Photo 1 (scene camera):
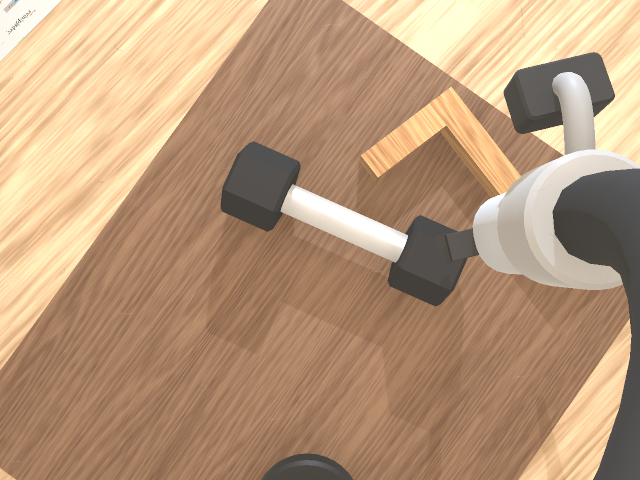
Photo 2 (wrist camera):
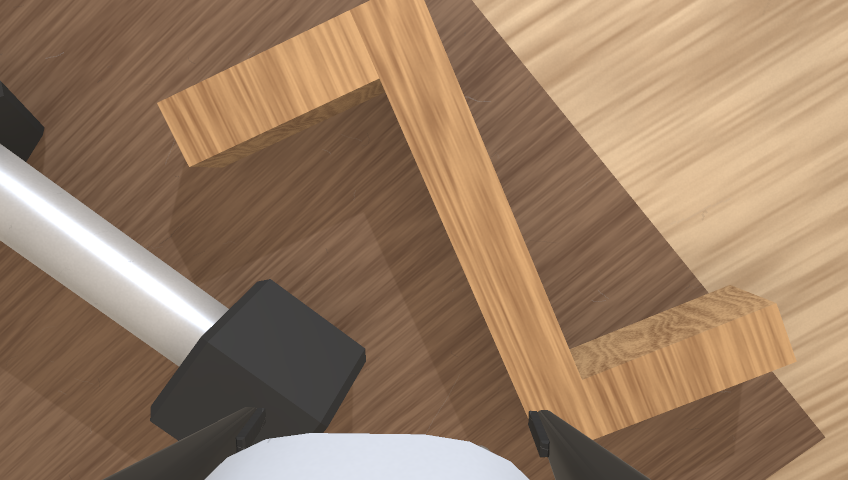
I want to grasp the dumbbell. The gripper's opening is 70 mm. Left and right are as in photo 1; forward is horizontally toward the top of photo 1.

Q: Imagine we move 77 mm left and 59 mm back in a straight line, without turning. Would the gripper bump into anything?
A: No.
